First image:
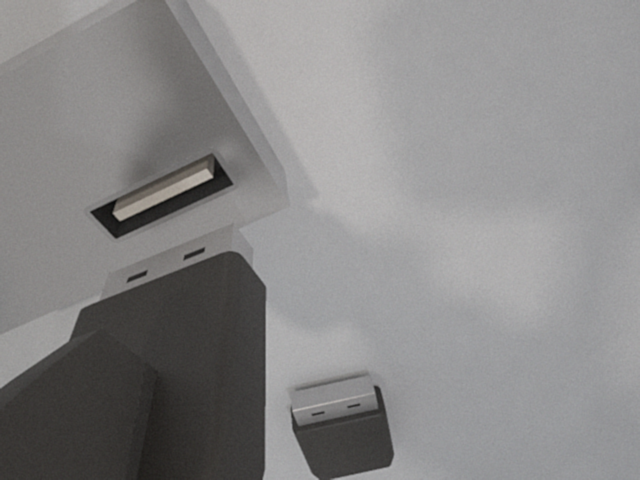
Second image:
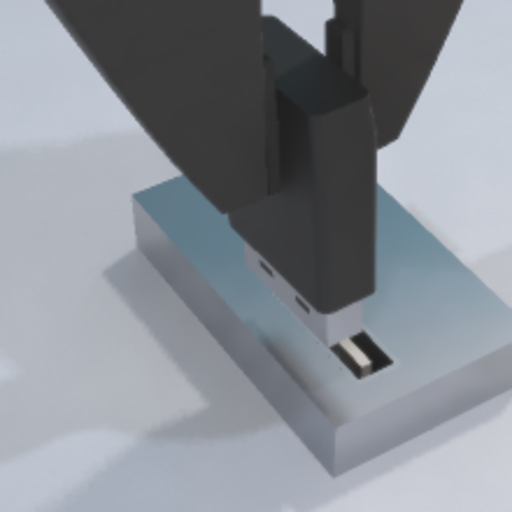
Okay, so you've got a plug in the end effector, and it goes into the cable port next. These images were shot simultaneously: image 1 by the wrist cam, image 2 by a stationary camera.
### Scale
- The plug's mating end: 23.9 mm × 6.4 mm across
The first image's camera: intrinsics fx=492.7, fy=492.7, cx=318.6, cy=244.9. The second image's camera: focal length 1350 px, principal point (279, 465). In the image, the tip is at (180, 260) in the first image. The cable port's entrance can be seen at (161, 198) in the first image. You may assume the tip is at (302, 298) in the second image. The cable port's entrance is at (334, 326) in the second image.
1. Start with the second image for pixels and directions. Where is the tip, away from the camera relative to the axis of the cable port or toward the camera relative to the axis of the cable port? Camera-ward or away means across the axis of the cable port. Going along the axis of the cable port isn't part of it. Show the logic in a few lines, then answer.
The second image: tip at (302, 298), cable port at (334, 326)
The first image: tip at (180, 260), cable port at (161, 198)
Let g be the gap along the axis, d the offset away from the second image's camera, and s the offset to the right in the second image
s ≈ -5.3 mm
In the second image it looks 4.2 mm out along the axis: 0.71 g + 0.7 d + 0.01 s = 4.2
In the first image it looks 5.0 mm across the axis (right is positive): -0.98 d - 0.18 s = 5.0
Solving: g = 10.1 mm, d = -4.1 mm
Final answer: toward

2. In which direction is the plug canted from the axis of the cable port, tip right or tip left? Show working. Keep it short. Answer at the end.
Tip at (302, 298)
30 mm back along its center line: (294, 139)
If it were straight, that would be at (305, 143)
The difference has a component of 11.3 px left
At about 7.06 px/mm, that's 11.3 / 7.06 = 1.6 mm
Its rear end leans asin(1.6 / 30) = 3° that way, so its tip points right
Final answer: right

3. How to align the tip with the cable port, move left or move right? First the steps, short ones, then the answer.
Tip at (302, 298), cable port at (334, 326)
Gap along the axis ≈ 10.1 mm
Pushed straight in, it lands at (301, 343)
Its miss has a component of 32.0 px left
Scale that way ≈ 6.05 px/mm
Offset = 32.0 / 6.05 = 5.3 mm
Final answer: right

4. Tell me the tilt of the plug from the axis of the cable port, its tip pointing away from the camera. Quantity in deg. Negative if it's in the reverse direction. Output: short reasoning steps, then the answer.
Tip at (302, 298)
30 mm back along its center line: (294, 139)
If it were straight, that would be at (305, 143)
The difference has a component of 4.7 px away from the camera
At about 4.4 px/mm, that's 4.7 / 4.4 = 1.1 mm
Its rear end leans asin(1.1 / 30) = 2° that way, so its tip points toward the camera
Final answer: -2
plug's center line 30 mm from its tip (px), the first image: (147, 431)
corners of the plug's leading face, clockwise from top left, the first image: (108, 272), (233, 221), (253, 248), (132, 295)
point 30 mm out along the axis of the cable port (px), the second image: (340, 182)
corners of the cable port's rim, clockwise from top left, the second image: (276, 290), (311, 275), (394, 363), (358, 380)
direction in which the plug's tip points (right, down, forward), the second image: [0.05, 0.66, 0.75]
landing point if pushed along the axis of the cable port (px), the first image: (185, 224)

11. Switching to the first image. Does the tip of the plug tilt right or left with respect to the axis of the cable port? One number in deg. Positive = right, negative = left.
2

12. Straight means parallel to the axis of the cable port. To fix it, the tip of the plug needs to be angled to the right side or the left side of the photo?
It needs to be angled to the left side.
